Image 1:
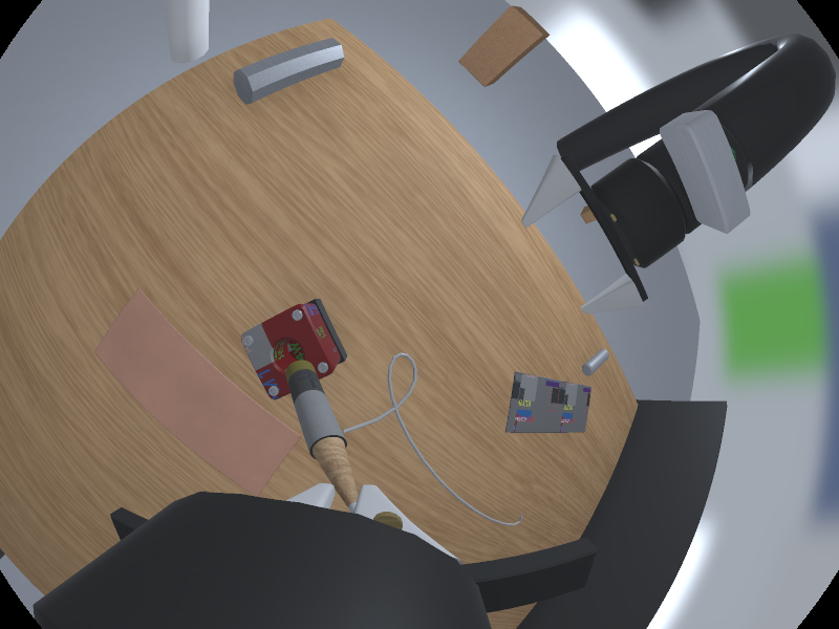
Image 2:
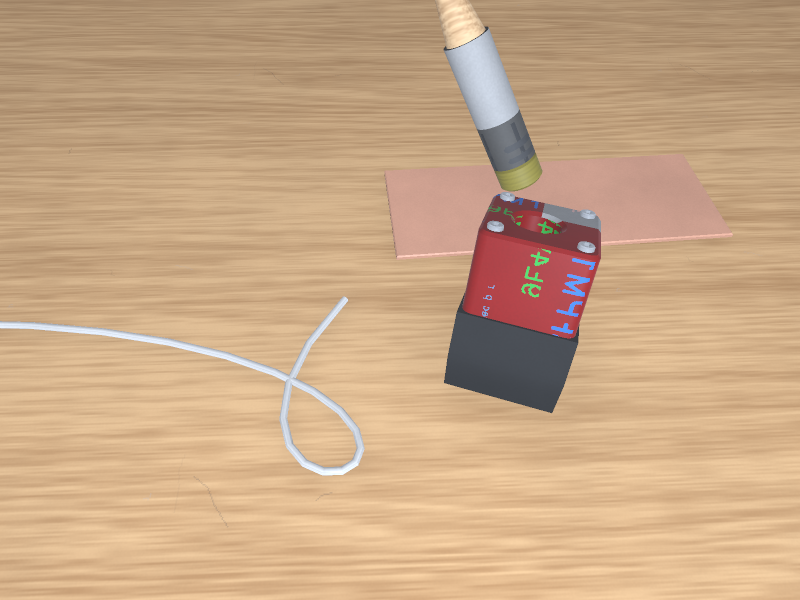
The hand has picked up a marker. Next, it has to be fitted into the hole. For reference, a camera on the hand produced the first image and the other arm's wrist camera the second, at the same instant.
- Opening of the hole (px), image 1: [287, 355]
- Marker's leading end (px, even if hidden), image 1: [299, 371]
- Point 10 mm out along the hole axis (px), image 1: [282, 359]
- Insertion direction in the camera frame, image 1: [-0.14, -0.05, 0.99]
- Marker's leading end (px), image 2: [522, 181]
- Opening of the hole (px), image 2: [538, 221]
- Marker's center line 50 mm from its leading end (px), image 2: [467, 41]
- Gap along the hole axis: 16.1 mm
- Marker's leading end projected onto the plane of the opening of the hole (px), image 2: [512, 223]
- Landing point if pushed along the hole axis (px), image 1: [306, 364]
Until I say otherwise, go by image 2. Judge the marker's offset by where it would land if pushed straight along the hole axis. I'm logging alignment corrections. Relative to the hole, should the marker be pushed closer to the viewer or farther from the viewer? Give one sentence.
It should be pushed farther from the viewer.
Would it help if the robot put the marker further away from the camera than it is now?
Yes
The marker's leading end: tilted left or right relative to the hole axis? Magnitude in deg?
Right, 31.3°
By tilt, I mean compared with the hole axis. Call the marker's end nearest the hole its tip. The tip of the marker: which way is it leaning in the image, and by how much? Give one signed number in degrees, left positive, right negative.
-31.3°
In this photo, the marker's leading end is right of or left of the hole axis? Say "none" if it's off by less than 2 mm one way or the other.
Left
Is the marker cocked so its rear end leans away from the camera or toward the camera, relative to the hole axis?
Toward
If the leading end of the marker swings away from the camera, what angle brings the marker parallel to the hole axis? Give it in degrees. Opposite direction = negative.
-11.7
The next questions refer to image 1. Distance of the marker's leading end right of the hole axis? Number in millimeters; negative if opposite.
10.9
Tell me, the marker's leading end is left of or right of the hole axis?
Right
